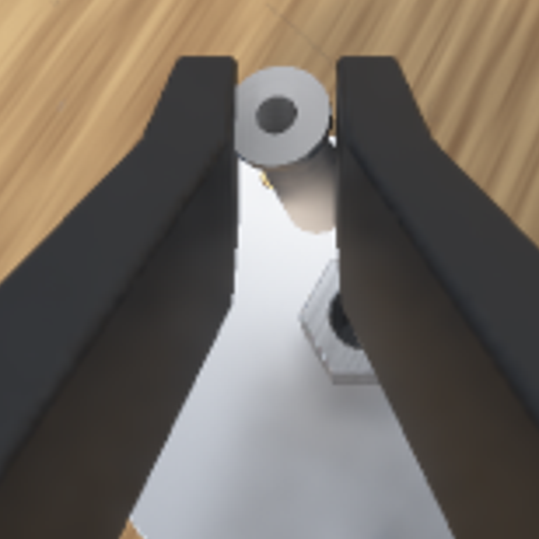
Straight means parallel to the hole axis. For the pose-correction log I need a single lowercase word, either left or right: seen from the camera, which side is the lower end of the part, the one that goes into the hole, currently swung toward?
right
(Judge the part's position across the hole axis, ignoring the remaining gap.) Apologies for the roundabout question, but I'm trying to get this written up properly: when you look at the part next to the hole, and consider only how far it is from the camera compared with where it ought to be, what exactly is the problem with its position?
It's too far from the camera
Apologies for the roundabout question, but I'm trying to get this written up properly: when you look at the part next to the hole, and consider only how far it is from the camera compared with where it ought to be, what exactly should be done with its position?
Move it closer to the camera
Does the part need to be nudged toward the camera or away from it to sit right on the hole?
Toward it
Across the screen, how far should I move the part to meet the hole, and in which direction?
6 mm to the right
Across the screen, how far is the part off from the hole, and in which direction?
6 mm to the left
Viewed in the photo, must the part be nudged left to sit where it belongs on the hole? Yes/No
No
